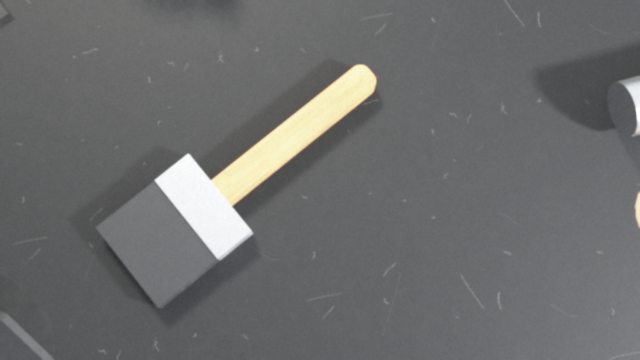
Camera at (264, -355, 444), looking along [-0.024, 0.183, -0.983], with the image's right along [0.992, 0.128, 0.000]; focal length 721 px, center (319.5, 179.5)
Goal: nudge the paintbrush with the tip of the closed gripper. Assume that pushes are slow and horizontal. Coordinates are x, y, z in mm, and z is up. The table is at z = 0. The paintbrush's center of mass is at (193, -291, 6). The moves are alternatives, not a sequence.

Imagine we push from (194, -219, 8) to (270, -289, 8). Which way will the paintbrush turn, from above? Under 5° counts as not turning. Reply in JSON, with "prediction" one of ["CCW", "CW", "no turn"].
{"prediction": "CW"}

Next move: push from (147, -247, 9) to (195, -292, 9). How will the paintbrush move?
It slides along with almost no turn.

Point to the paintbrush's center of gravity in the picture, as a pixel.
(220, 194)

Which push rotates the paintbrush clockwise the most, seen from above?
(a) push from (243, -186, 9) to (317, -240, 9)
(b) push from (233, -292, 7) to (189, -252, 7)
(a)

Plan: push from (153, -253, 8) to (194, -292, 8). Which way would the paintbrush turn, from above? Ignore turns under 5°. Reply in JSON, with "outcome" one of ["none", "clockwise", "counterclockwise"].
{"outcome": "none"}

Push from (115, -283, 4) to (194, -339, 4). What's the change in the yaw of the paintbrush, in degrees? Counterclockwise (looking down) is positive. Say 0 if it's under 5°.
31
